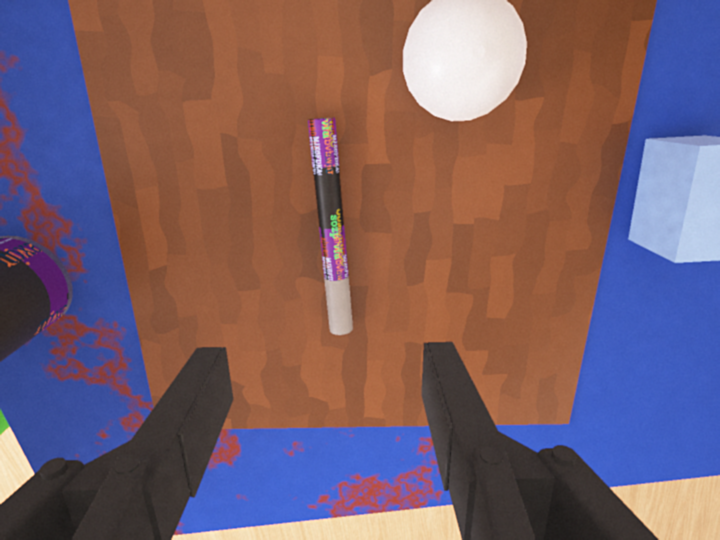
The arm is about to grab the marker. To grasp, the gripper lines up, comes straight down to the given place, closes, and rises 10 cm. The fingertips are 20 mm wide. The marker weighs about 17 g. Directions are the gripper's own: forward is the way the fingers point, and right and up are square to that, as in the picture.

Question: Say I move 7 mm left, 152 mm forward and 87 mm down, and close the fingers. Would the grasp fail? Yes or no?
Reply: Yes

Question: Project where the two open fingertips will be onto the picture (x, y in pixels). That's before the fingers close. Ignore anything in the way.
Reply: [289, 354] and [376, 352]

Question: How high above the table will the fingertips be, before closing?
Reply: 9 mm
